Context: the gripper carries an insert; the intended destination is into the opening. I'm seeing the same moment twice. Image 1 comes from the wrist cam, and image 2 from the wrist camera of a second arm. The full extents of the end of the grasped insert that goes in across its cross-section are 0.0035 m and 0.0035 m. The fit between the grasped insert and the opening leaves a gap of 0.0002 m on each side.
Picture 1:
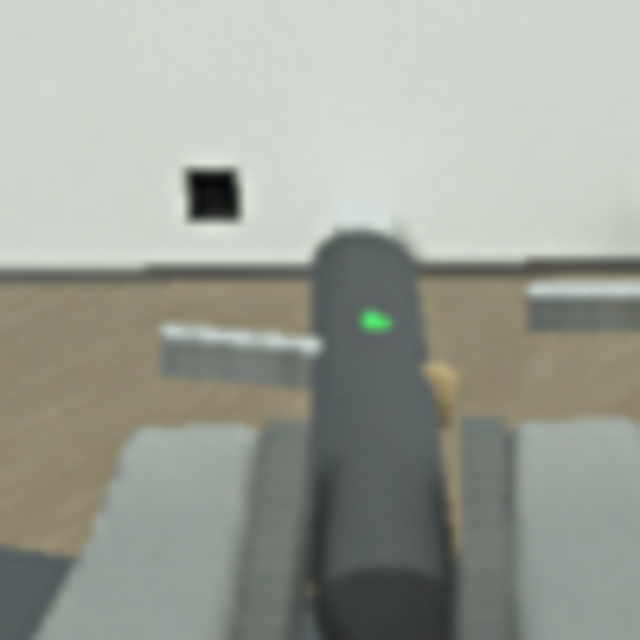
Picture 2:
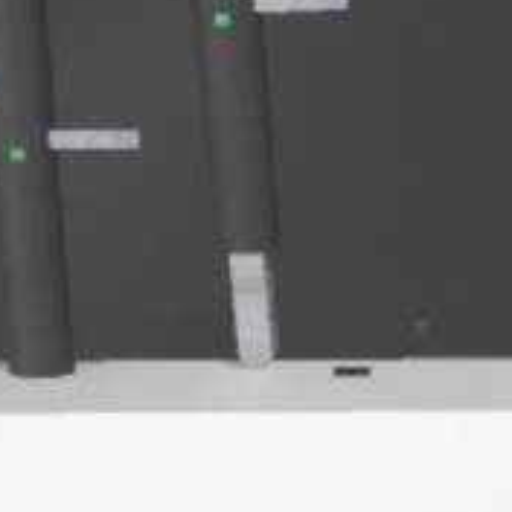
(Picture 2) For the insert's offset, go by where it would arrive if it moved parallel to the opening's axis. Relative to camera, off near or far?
Far

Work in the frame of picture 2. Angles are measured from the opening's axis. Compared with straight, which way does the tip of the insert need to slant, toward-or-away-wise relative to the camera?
Toward the camera

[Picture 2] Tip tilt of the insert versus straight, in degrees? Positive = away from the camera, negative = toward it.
+5°

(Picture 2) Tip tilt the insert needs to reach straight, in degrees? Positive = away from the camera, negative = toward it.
-5°

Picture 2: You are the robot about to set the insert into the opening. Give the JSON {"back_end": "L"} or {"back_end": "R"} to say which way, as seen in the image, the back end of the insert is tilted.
{"back_end": "L"}

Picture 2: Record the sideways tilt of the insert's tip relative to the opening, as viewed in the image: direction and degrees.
Right, 3°

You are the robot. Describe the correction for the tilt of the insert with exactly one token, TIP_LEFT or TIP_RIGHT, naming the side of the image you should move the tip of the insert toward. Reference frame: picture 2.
TIP_LEFT

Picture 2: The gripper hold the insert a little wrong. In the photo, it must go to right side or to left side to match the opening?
Right side

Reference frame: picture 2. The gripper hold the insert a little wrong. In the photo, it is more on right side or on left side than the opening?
Left side
